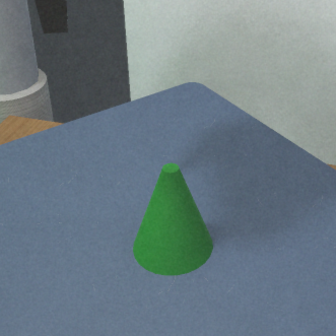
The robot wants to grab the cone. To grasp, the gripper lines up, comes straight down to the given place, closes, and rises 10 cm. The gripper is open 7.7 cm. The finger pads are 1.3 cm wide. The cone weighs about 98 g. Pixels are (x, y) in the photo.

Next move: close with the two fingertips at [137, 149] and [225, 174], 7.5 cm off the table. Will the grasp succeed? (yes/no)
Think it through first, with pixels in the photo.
Way in: clear.
Between the pads: nothing. They close 0.2 cm to the side of it.
Answer: no
